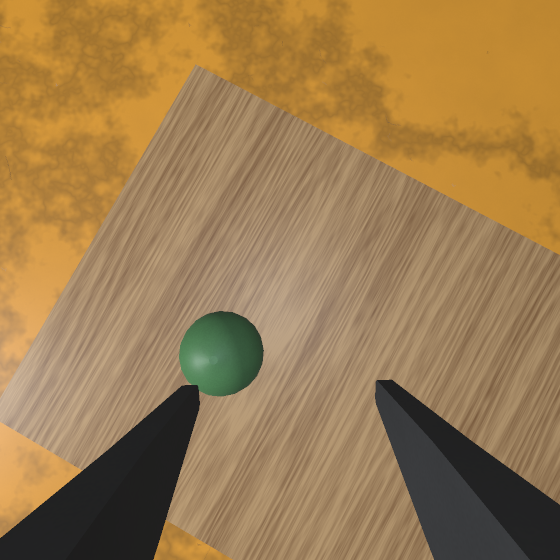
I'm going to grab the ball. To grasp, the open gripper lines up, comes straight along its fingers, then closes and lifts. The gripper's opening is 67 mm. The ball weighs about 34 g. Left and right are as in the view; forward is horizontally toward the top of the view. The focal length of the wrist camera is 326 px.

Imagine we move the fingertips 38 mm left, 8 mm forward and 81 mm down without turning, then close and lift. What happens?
It's held firmly, and lifts cleanly.

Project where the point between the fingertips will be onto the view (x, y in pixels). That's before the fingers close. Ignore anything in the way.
(224, 342)

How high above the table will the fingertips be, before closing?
6 mm

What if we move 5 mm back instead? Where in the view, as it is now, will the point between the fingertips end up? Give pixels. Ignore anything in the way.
(287, 405)
